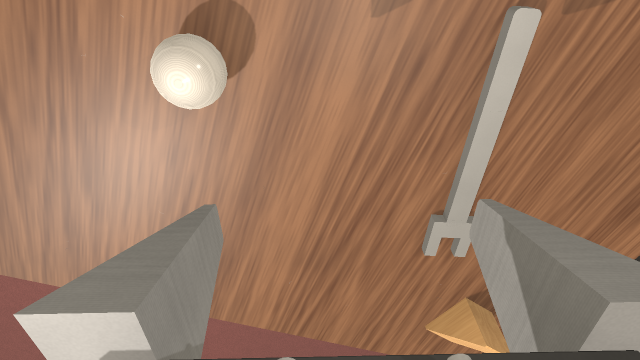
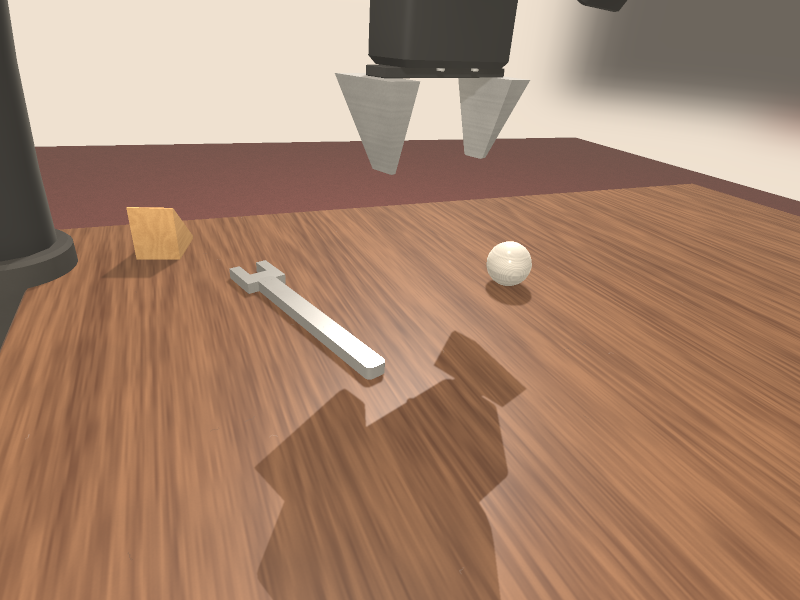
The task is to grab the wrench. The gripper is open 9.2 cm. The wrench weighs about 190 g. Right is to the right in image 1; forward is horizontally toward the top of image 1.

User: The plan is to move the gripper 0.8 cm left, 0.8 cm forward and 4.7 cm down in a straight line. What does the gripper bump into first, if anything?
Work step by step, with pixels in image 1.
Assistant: Path of the gripper's tip: [347, 219] to [321, 142]
Height above the table: 10.5 cm to 5.8 cm
Nothing is in the way.
Answer: Nothing
